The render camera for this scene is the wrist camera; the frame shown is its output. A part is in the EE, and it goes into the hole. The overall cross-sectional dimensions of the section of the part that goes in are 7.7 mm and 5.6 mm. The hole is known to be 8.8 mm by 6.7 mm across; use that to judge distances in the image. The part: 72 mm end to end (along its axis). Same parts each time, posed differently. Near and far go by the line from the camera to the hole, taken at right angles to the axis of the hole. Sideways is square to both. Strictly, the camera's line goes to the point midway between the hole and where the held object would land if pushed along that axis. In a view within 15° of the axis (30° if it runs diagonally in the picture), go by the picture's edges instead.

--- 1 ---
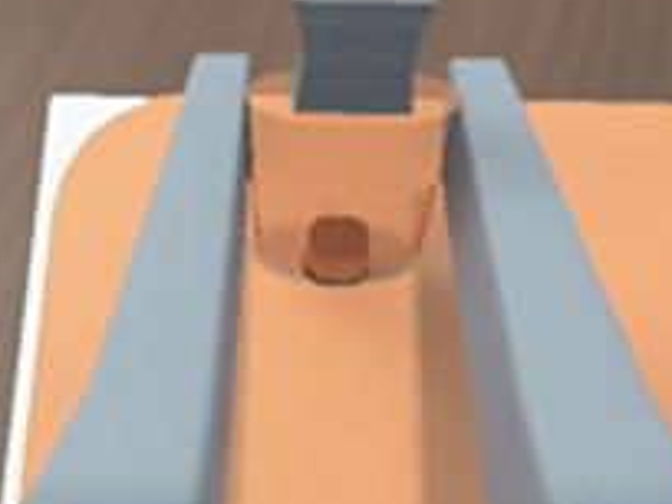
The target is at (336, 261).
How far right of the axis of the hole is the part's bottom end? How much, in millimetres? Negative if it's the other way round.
0.0
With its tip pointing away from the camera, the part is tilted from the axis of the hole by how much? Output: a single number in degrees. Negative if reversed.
0
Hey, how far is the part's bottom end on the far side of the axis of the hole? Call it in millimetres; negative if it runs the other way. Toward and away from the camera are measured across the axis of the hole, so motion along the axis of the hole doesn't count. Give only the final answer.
0.0
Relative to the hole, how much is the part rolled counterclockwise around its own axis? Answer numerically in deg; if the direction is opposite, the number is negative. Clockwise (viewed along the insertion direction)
0

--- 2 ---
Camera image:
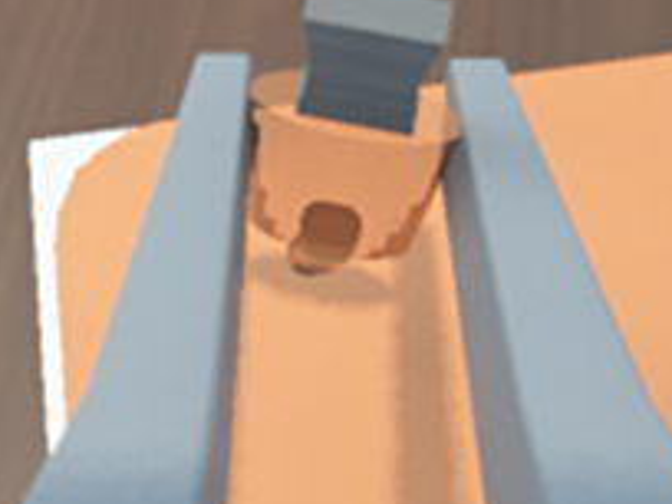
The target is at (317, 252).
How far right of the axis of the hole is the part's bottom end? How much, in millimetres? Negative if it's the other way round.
1.2
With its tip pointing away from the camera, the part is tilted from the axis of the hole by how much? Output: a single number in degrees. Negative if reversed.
2
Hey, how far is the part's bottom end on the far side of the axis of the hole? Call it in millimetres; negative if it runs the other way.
-4.4
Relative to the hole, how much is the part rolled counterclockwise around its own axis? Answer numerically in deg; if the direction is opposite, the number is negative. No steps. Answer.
-19

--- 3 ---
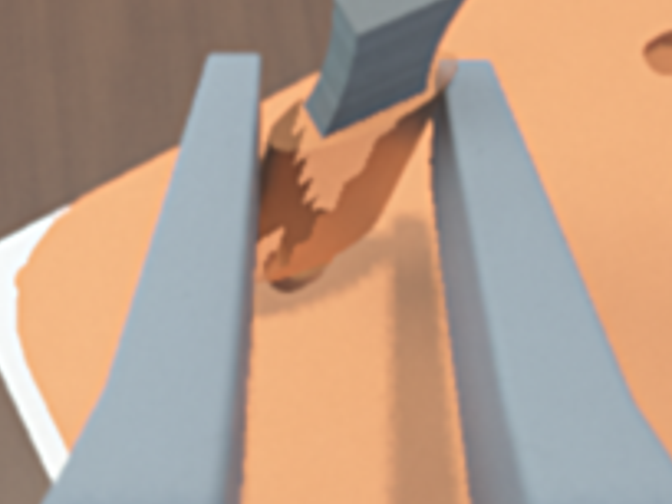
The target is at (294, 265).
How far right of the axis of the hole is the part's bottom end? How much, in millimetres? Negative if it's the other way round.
1.3
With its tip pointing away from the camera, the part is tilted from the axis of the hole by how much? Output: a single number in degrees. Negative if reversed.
0
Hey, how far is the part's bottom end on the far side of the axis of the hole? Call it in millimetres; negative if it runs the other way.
-2.1
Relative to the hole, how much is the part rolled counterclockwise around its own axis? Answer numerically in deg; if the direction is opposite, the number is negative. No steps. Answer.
-2

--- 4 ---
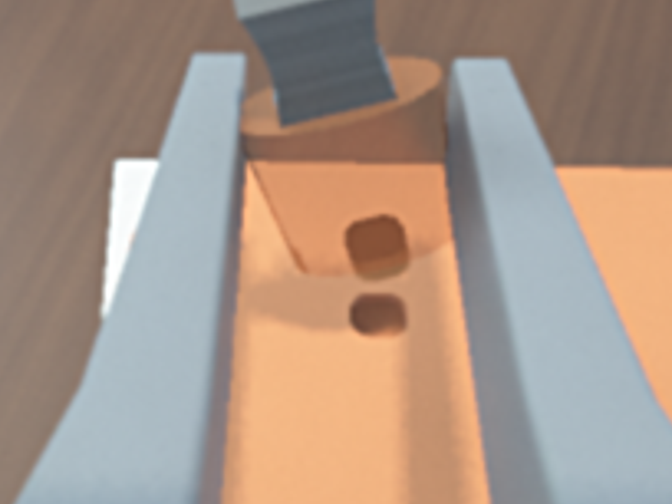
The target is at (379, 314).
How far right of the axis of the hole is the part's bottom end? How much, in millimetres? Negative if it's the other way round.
-1.3
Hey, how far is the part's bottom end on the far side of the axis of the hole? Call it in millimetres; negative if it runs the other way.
-0.3
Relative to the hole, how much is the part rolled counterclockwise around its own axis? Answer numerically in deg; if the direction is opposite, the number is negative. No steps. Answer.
12

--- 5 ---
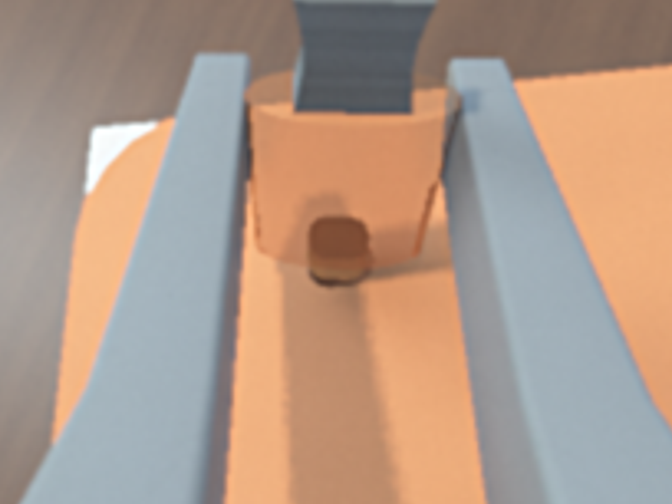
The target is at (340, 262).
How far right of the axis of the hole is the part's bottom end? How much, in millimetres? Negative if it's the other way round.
-0.2
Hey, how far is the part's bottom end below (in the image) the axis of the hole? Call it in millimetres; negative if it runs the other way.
-0.1
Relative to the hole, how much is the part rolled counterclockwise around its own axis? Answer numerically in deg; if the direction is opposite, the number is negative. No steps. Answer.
0

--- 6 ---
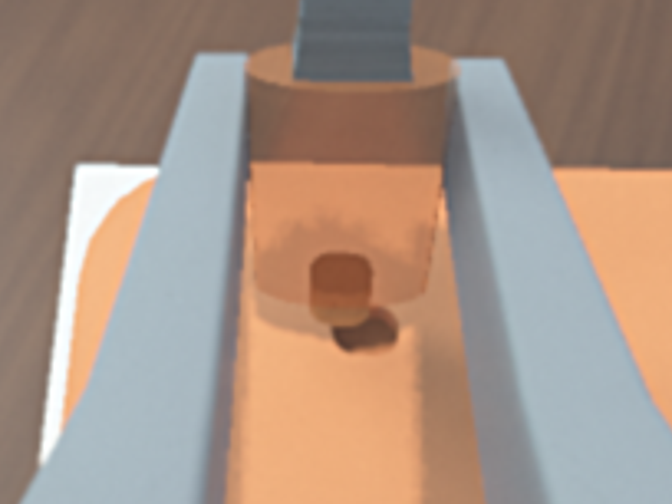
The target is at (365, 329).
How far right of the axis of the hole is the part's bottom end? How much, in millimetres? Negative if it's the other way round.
-3.6
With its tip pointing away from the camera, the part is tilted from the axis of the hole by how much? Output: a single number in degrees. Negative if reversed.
-7
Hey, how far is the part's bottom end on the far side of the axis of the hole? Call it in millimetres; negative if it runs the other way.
0.5
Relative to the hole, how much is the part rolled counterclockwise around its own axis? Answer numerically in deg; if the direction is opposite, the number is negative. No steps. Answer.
0

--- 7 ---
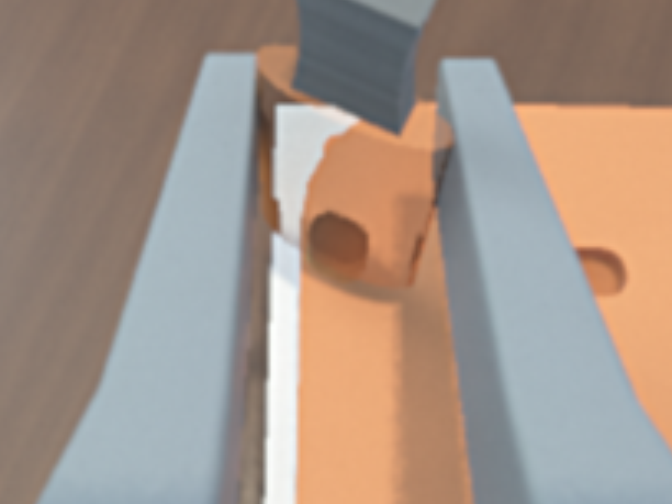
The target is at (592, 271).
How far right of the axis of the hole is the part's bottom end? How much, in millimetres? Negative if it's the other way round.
-31.0
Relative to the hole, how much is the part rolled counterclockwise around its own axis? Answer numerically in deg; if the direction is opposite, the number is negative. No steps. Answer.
-25

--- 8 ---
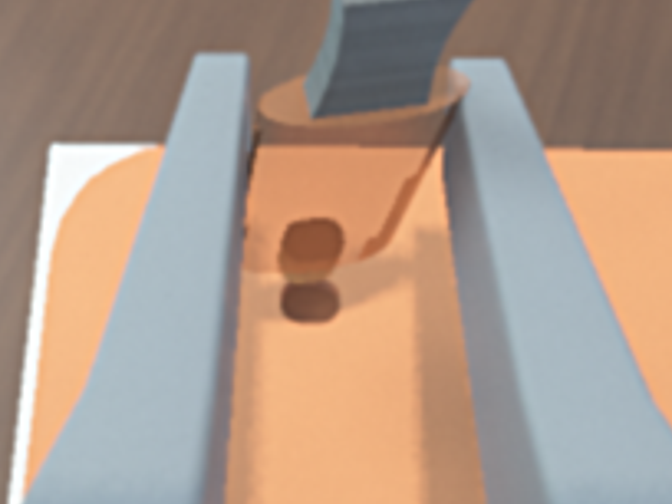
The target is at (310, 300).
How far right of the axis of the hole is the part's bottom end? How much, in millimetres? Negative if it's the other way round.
-0.4
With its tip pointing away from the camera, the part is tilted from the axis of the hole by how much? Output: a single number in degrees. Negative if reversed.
-1
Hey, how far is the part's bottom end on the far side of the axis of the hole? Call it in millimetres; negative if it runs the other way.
-0.3
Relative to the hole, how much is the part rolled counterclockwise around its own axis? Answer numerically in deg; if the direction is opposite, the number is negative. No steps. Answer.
12
